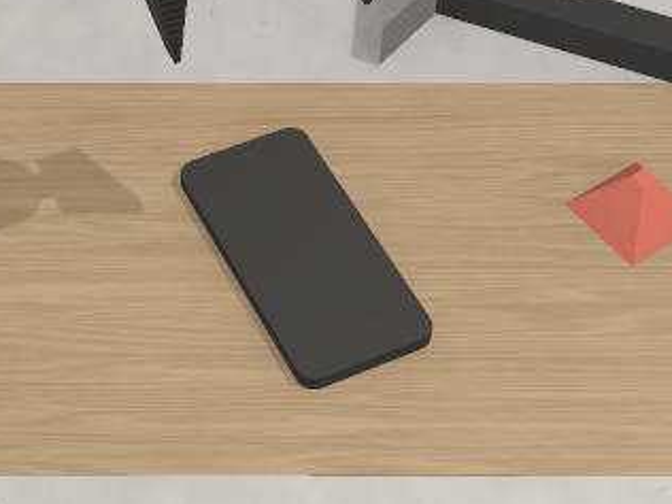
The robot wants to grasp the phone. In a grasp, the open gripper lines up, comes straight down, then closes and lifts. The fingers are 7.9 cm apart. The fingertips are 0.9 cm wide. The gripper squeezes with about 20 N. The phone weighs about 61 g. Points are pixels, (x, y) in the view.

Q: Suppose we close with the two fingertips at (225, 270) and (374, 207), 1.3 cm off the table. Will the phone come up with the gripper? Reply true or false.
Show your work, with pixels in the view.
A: Way in: clear.
Between the pads: nothing. They close 0.5 cm short of it.
Answer: false
